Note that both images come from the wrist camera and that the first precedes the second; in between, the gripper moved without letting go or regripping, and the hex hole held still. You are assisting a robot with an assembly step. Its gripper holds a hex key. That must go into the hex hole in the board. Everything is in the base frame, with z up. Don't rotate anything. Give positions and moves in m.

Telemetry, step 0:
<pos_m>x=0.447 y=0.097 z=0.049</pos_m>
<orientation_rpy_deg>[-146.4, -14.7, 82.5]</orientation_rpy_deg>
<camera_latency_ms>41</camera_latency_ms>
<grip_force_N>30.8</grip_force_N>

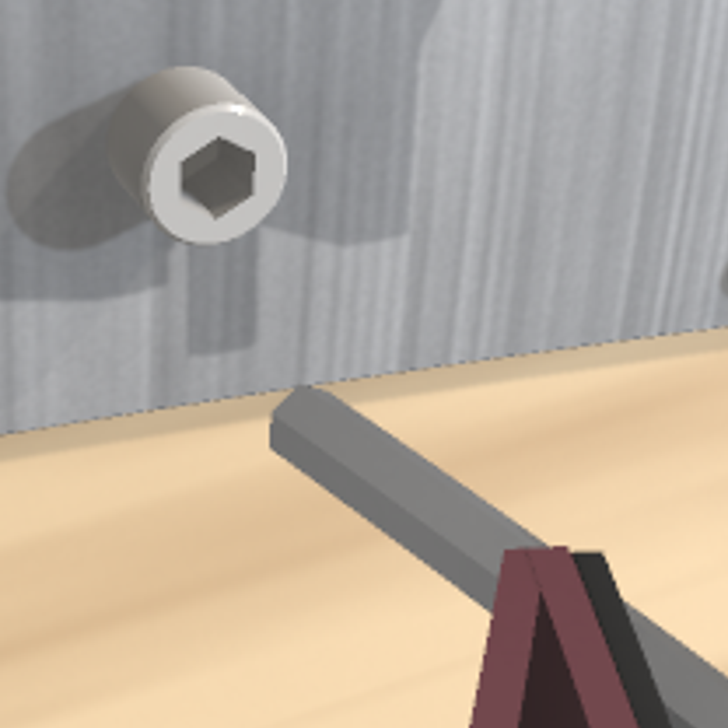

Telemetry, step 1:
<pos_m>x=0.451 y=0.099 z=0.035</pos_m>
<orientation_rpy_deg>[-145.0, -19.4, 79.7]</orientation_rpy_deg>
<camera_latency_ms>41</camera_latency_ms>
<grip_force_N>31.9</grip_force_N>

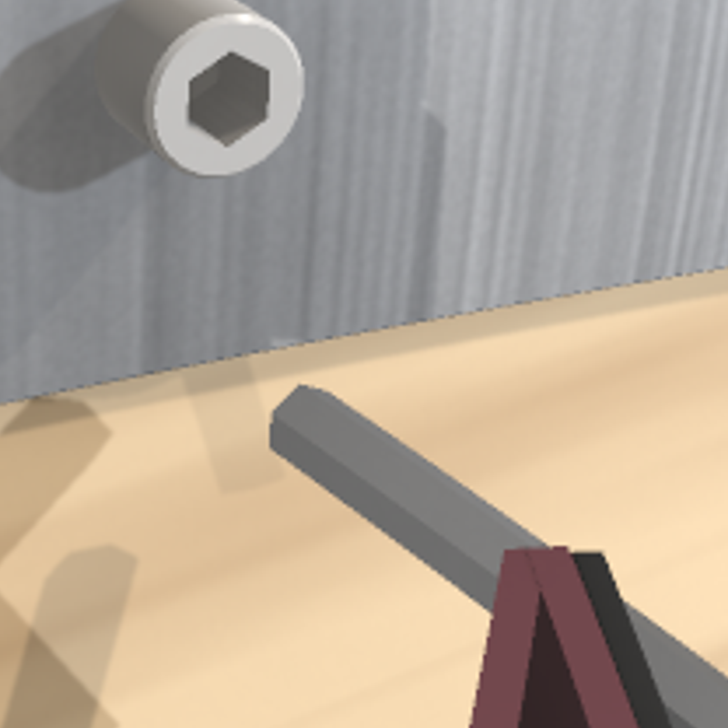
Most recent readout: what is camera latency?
41 ms
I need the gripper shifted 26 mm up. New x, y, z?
x=0.451 y=0.099 z=0.061
